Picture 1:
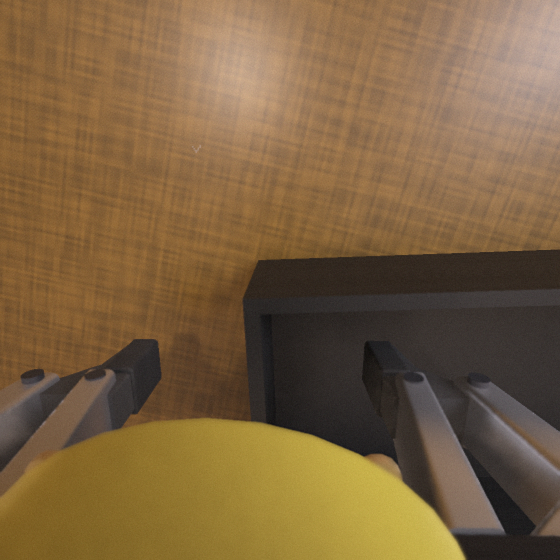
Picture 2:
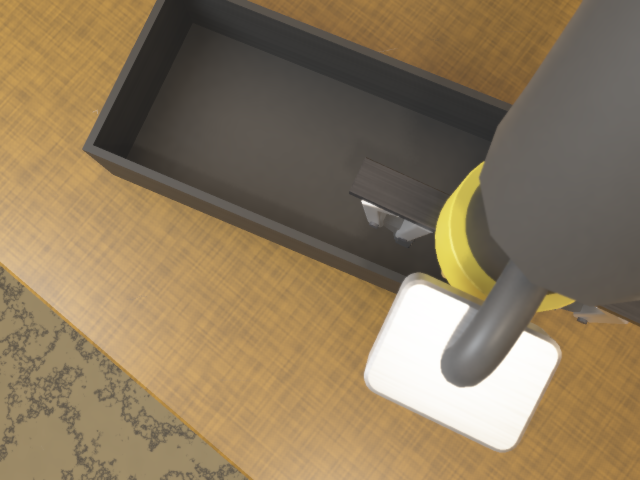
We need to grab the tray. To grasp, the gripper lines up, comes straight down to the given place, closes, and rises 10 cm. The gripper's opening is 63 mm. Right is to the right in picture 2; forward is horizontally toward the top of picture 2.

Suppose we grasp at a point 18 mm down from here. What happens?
It's held firmly, and lifts cleanly.
